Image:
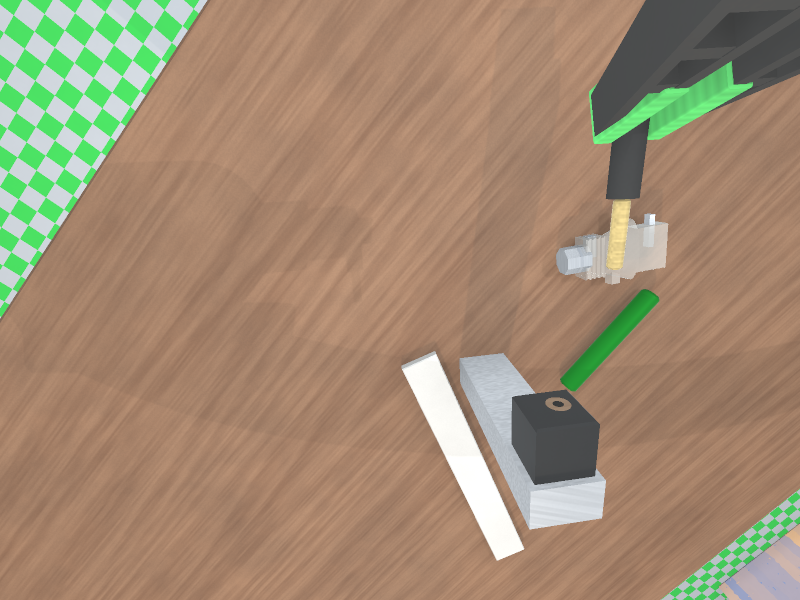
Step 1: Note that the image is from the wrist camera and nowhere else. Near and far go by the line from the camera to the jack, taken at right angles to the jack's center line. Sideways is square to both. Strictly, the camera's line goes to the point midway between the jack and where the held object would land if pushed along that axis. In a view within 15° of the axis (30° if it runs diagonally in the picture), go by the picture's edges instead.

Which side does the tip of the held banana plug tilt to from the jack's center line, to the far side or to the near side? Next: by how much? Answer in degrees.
1° to the near side
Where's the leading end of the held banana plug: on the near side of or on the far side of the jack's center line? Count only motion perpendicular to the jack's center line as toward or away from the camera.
near side
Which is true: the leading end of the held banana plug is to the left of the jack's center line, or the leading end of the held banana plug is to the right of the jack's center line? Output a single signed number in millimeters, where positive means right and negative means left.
13.2
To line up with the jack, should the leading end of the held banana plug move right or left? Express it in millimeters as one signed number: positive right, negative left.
-13.2
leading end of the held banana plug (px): (614, 268)
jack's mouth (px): (558, 404)
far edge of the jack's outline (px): (558, 401)
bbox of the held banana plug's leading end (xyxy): [608, 267, 620, 269]
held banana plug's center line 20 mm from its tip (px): (623, 190)
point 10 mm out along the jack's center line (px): (559, 381)
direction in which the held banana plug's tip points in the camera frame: [0.05, 0.95, 0.30]
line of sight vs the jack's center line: 58°
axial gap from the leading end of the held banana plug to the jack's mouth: 61.0 mm
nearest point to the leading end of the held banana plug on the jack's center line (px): (566, 248)
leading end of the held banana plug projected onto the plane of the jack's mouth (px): (596, 457)
